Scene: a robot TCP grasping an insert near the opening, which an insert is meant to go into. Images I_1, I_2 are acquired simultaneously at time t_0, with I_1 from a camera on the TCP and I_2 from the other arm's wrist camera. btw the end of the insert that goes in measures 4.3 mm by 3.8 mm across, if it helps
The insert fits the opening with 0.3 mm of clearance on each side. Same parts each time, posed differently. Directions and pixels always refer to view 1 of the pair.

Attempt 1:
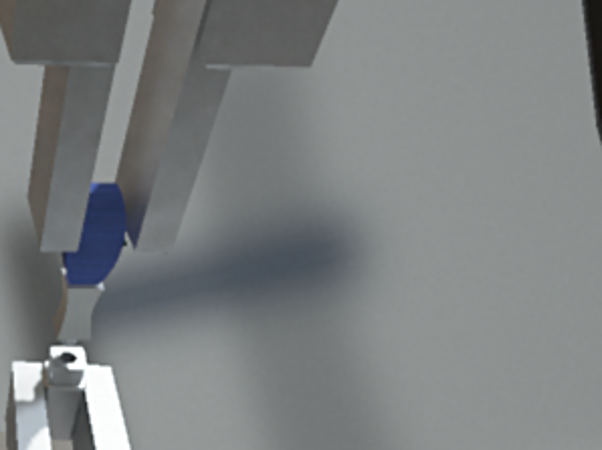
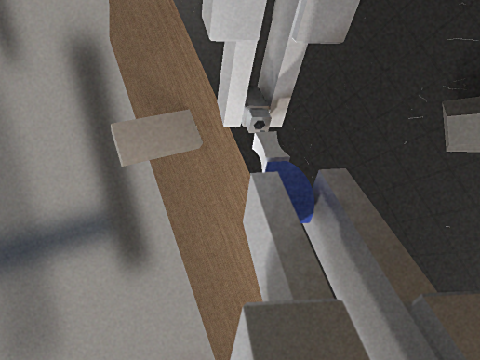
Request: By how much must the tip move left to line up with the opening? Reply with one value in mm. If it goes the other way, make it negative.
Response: -1
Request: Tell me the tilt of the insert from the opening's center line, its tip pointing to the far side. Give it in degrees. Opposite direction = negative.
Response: 0
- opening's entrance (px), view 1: (68, 357)
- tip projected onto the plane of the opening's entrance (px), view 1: (66, 351)

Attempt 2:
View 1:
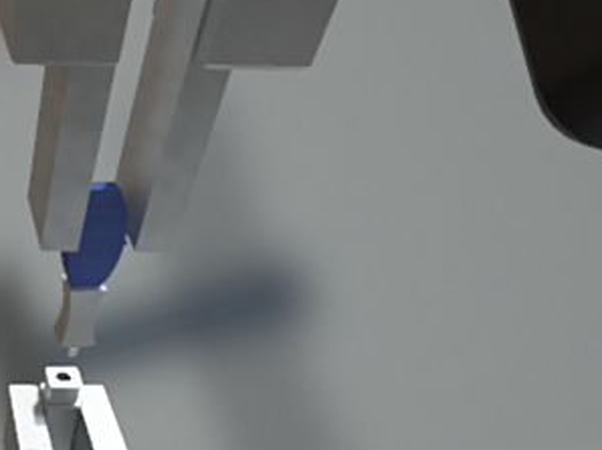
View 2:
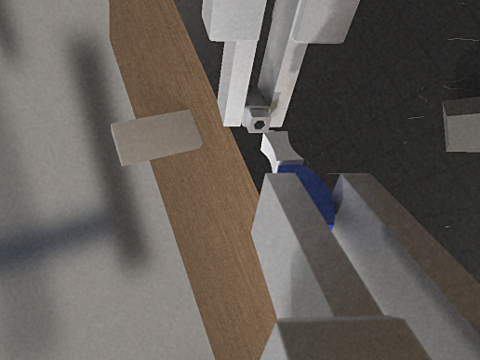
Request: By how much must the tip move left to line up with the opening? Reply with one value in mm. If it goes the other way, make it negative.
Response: 1
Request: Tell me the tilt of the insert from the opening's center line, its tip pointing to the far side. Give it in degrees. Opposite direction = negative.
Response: 0
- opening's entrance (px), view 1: (63, 377)
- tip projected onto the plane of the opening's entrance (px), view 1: (64, 384)
